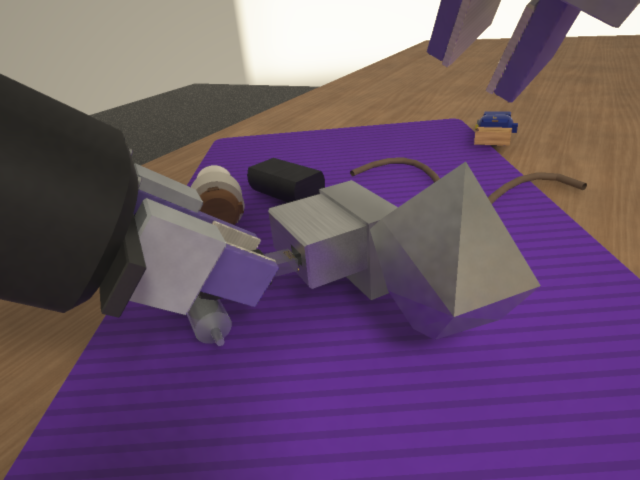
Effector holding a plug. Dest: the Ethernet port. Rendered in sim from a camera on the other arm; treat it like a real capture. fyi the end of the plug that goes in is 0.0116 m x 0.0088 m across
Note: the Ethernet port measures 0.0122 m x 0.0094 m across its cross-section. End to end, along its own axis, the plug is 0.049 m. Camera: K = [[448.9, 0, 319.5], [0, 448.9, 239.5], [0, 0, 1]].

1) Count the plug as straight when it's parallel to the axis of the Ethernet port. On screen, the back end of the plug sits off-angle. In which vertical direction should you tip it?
Down
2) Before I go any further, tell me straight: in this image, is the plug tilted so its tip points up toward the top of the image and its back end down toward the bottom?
No
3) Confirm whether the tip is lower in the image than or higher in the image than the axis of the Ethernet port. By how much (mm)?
Lower, 1.6 mm
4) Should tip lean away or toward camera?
toward
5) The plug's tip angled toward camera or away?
away
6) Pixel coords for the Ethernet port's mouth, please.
[296, 254]
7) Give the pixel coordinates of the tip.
[293, 259]
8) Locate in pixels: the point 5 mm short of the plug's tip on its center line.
[284, 261]
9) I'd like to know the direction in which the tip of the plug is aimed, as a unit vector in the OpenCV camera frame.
[0.88, -0.21, 0.42]
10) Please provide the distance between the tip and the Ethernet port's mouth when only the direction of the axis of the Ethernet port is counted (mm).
1.8 mm
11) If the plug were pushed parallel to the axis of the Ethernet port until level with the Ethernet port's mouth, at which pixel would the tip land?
[296, 258]
